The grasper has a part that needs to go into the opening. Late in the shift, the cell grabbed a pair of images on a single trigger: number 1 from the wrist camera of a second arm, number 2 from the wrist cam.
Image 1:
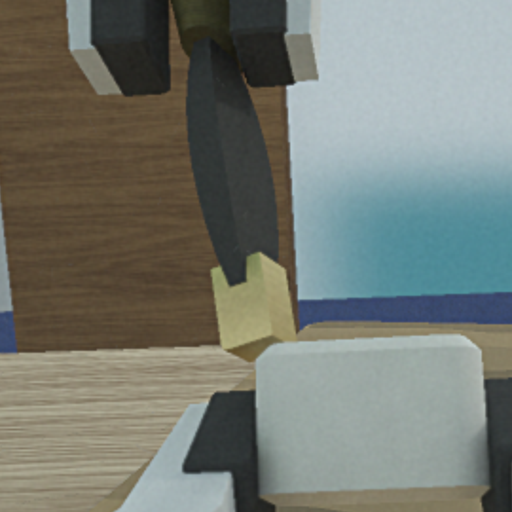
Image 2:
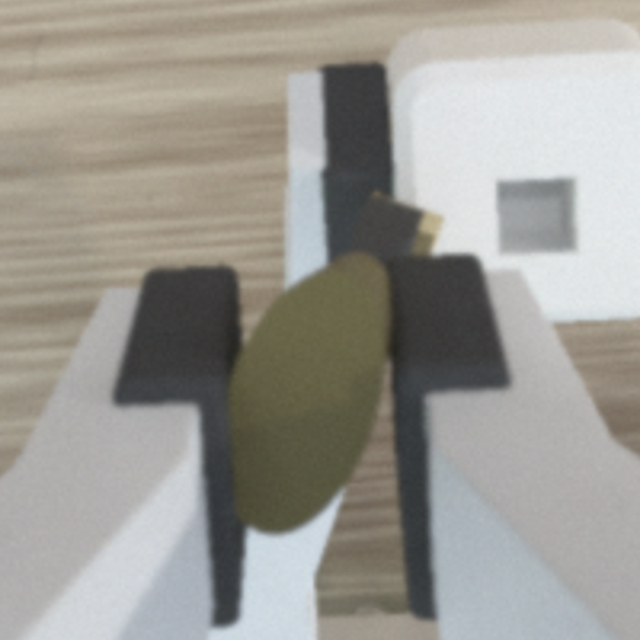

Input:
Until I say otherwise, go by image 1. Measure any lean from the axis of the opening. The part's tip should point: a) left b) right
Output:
a
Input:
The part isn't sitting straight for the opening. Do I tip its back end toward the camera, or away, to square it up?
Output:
Toward
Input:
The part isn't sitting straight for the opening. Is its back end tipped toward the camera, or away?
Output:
Away
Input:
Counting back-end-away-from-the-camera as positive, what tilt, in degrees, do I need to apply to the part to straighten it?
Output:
-8.6 degrees
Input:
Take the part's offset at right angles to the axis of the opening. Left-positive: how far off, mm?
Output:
12.1 mm
